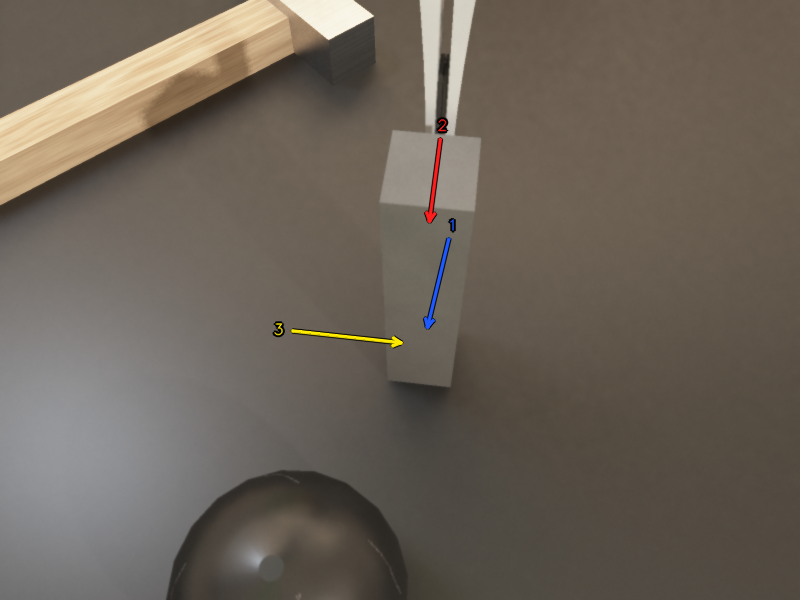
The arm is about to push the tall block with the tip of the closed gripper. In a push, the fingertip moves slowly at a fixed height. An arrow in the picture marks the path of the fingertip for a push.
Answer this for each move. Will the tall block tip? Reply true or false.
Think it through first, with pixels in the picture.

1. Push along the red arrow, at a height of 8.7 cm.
Center of mass: (426, 279)
Path: (440, 139) to (429, 221)
The push is 8.7 cm up, and the edge of the base is 1.3 cm past the center of mass.
Tipping takes table friction over about 0.1, and most tables have more.
Answer: true
